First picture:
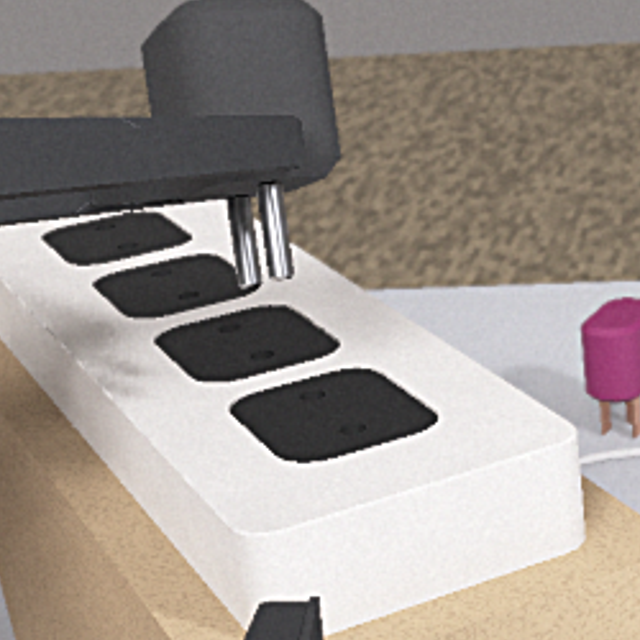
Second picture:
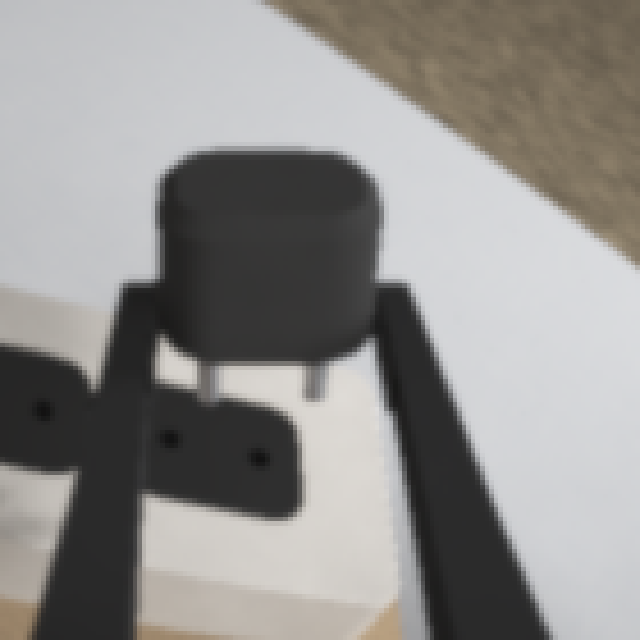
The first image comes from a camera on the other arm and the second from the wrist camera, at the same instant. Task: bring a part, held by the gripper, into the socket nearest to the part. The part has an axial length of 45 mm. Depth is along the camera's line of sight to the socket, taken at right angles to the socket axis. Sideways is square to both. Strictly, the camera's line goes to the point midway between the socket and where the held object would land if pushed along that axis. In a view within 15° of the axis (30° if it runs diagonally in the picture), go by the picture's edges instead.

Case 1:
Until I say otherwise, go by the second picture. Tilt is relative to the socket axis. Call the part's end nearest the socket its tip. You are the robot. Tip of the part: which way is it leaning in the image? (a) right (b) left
a
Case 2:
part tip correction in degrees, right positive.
-21
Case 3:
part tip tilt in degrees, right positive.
21
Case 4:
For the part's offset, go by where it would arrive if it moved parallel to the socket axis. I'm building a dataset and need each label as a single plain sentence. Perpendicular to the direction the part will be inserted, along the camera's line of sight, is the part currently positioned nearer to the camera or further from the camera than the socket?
It is positioned nearer to the camera.
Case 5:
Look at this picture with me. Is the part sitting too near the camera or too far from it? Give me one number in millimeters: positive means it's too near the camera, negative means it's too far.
+7.4 mm
